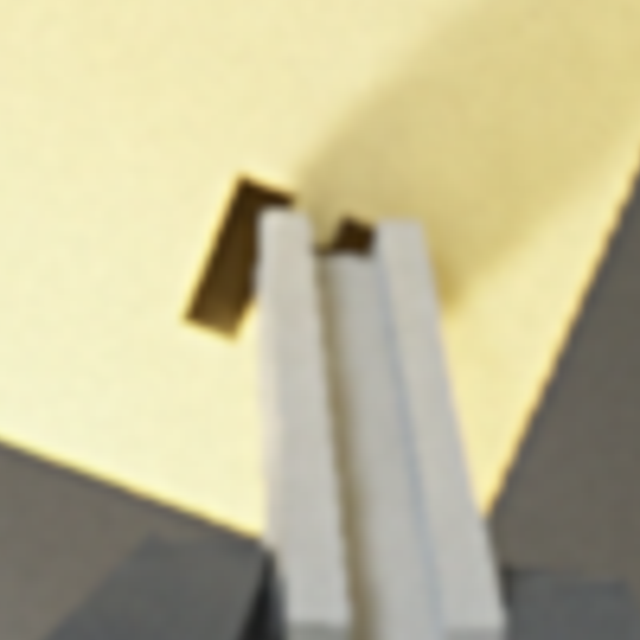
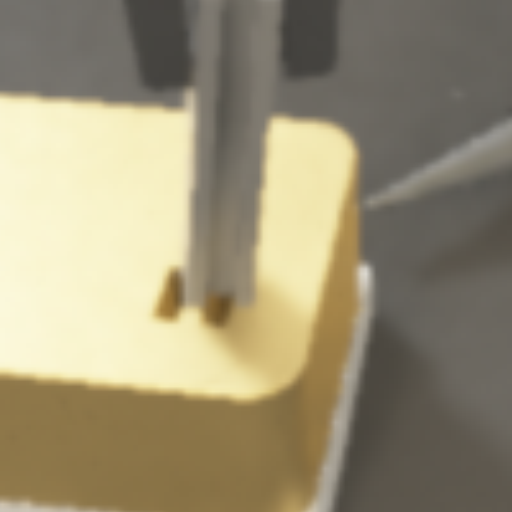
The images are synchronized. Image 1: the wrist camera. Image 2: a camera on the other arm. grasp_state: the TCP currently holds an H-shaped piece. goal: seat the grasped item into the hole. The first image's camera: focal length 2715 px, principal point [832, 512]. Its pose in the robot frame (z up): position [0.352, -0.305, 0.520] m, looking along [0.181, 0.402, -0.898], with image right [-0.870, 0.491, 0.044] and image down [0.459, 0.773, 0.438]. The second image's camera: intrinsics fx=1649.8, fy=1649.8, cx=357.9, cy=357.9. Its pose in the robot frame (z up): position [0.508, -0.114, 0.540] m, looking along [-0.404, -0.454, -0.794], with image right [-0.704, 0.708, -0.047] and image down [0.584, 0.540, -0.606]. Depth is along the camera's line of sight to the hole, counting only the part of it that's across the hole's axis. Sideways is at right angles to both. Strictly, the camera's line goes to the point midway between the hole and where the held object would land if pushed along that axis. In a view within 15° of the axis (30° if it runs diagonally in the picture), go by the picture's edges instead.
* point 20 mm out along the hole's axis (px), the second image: [182, 204]
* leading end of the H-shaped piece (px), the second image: [217, 282]

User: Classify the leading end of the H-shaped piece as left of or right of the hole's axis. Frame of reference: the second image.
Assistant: right

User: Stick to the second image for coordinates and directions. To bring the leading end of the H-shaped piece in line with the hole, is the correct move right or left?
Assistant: left
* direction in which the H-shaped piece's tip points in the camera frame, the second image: [-0.11, 0.63, 0.77]

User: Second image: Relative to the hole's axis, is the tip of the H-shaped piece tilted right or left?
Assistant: left

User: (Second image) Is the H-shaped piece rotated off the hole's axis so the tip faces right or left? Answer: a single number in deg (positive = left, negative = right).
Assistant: 7.8

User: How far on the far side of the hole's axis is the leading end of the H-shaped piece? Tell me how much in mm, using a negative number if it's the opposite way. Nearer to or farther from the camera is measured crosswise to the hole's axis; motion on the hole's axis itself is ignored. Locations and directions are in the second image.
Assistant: 0.3

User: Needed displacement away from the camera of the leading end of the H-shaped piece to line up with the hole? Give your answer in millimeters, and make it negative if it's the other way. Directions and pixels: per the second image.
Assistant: -0.3

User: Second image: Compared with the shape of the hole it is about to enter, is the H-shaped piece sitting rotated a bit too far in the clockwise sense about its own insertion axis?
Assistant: No
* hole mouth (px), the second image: [196, 295]
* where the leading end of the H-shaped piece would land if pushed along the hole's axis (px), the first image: [340, 279]
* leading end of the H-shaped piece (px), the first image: [337, 288]
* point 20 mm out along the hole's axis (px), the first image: [256, 370]

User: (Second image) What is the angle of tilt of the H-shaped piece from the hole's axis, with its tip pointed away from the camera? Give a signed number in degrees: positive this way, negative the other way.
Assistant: 3.4

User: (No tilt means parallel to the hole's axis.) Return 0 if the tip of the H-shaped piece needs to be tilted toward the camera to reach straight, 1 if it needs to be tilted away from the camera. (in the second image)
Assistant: 0
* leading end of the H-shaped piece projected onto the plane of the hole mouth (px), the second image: [218, 291]
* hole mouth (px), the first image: [289, 279]
